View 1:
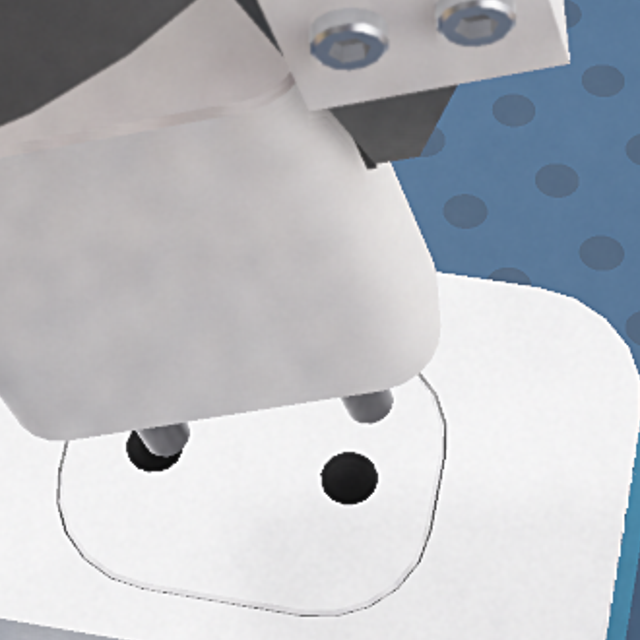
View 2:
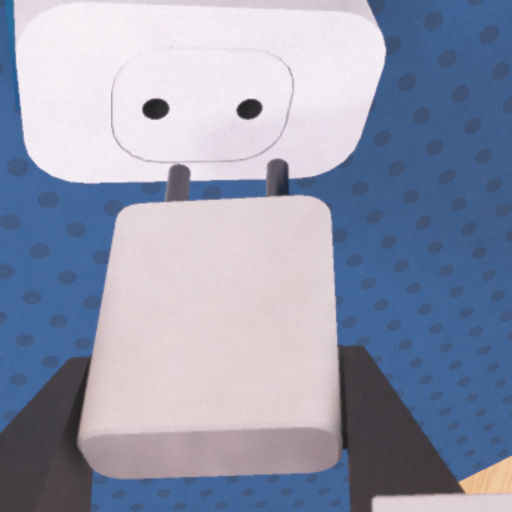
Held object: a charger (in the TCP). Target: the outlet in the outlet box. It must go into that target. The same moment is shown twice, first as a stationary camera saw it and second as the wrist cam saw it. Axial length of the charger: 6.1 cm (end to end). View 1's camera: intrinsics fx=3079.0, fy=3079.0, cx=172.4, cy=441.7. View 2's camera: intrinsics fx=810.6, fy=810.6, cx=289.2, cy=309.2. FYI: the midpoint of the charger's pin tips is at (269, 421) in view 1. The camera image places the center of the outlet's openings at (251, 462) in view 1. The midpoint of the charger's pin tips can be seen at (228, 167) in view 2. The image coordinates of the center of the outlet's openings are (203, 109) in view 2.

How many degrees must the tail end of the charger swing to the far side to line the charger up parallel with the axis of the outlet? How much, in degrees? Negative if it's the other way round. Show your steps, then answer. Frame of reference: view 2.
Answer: If it were straight, the charger would be seen about 45° from end-on
It's seen about 42° from end-on
Its tail end leans 45 - 42 = 3° to the near side, so its leading end points to the far side
So: 3
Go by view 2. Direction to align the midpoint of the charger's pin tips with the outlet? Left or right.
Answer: left
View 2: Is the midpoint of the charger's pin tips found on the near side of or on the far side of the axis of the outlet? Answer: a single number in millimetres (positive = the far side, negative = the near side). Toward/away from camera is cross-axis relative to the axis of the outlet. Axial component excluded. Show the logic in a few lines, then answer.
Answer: View 2: leading end at (228, 167), outlet at (203, 109)
View 1: leading end at (269, 421), outlet at (251, 462)
Let g be the gap along the axis, d the offset away from view 2's camera, and s the offset to the right in view 2
s ≈ 2.2 mm
In view 2 it looks 11.7 mm out along the axis: 0.65 g + 0.76 d - 0.01 s = 11.7
In view 1 it looks 3.5 mm out along the axis: 0.4 g - 0.92 d - 0.03 s = 3.5
Solving: g = 15.0 mm, d = 2.6 mm
So: 2.6
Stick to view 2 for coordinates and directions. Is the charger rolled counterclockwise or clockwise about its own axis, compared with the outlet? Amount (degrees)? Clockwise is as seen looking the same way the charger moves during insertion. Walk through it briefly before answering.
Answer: Across its leading end, its midline runs from (169, 171) to (288, 164)
Matched to the outlet, that would run from (168, 159) to (287, 175)
So it's rolled about 14° counterclockwise
So: 14 degrees counterclockwise
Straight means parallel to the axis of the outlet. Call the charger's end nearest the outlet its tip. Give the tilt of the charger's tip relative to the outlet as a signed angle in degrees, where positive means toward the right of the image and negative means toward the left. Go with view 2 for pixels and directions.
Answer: +12°
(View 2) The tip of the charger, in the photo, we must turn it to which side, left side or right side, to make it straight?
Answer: left
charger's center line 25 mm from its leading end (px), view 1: (193, 290)
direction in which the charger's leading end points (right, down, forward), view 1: [0.28, 0.43, 0.86]
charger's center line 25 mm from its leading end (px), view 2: (222, 265)
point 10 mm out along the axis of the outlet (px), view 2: (211, 143)
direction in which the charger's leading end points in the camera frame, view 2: [0.00, -0.79, 0.61]
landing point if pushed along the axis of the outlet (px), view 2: (216, 116)
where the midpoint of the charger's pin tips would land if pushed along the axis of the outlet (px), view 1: (276, 485)
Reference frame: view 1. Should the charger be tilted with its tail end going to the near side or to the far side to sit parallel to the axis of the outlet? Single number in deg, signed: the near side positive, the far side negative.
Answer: 4
